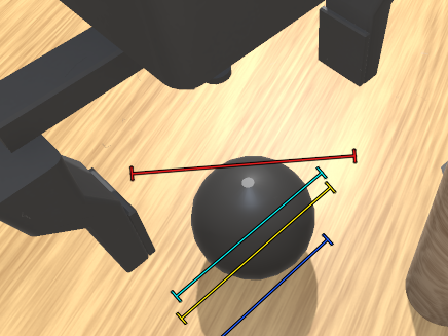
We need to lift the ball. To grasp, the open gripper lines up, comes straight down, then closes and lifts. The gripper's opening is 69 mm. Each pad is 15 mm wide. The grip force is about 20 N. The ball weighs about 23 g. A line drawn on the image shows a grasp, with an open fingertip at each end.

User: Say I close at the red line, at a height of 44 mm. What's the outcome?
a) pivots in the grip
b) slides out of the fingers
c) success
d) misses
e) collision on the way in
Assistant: d
